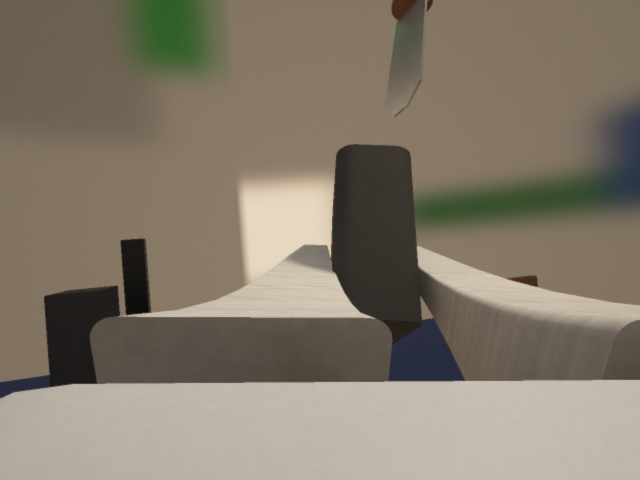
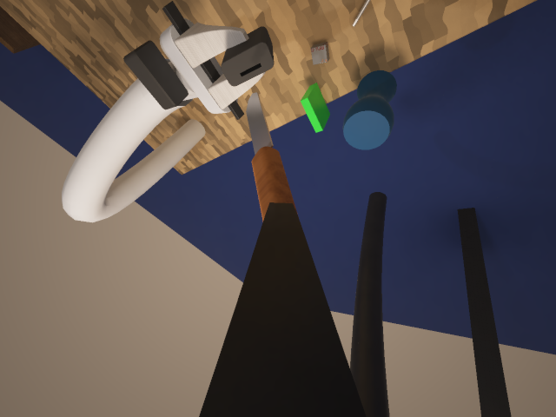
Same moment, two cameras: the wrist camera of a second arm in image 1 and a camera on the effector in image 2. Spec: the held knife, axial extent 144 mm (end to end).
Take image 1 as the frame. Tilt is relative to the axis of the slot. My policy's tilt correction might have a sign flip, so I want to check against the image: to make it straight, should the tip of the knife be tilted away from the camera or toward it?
The tip should be tilted away from the camera.

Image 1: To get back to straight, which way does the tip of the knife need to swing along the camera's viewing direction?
Away from the camera

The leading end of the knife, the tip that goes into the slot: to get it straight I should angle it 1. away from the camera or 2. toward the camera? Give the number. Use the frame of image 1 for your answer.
1

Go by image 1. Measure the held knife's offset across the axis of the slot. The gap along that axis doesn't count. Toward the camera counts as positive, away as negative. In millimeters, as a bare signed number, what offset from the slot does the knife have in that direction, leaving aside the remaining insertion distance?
2

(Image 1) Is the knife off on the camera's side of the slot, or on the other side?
the camera's side

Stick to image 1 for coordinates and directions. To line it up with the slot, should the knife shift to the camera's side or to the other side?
the other side

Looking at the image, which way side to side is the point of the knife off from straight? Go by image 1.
Left

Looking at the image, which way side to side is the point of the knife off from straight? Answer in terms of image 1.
Left

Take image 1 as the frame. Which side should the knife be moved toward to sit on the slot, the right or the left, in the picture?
left

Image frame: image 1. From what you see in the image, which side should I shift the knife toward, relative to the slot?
The left

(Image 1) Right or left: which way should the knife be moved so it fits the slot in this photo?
left
